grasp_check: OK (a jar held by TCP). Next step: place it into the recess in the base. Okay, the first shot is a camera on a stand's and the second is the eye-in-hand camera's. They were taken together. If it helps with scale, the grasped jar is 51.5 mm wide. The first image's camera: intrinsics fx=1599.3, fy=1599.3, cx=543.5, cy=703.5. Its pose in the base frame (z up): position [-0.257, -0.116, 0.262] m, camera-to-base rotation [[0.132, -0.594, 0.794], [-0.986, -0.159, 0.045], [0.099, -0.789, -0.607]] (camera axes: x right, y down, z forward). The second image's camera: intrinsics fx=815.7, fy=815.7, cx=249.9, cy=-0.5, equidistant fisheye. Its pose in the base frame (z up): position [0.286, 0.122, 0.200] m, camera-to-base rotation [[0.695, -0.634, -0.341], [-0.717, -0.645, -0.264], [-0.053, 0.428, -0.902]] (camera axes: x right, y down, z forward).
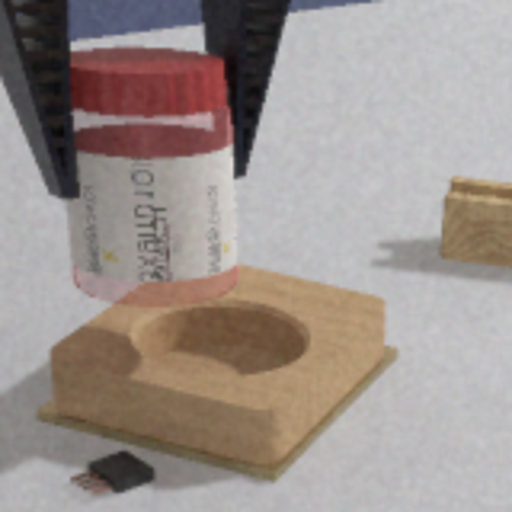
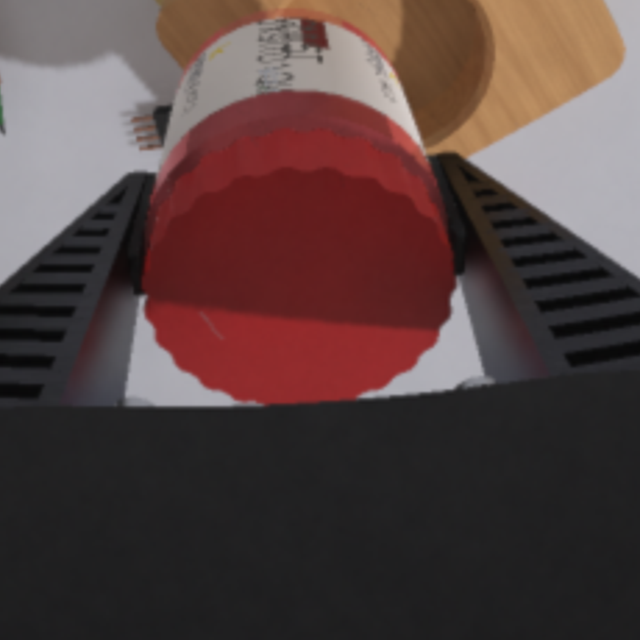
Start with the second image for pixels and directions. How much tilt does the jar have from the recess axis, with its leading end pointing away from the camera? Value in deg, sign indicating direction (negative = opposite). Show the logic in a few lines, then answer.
If it were straight, the jar would be seen about 33° from end-on
It's seen about 26° from end-on
Its rear end leans 33 - 26 = 7° closer to the camera, so its leading end points farther from the camera
So: 7
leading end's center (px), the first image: [156, 285]
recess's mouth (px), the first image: [221, 335]
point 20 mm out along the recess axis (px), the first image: [220, 279]
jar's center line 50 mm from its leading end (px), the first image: [145, 122]
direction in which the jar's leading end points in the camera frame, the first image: [-0.05, 0.86, 0.50]
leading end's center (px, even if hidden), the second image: [288, 112]
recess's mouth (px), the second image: [379, 65]
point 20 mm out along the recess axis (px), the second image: [386, 108]
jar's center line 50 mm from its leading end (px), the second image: [296, 237]
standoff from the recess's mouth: 21.9 mm
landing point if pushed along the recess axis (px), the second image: [289, 64]
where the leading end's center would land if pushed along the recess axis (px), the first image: [160, 348]
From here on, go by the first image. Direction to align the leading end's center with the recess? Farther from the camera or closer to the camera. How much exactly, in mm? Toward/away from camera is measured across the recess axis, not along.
farther, 9.9 mm
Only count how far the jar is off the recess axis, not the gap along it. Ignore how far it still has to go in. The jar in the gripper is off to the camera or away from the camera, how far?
To the camera, 9.9 mm.
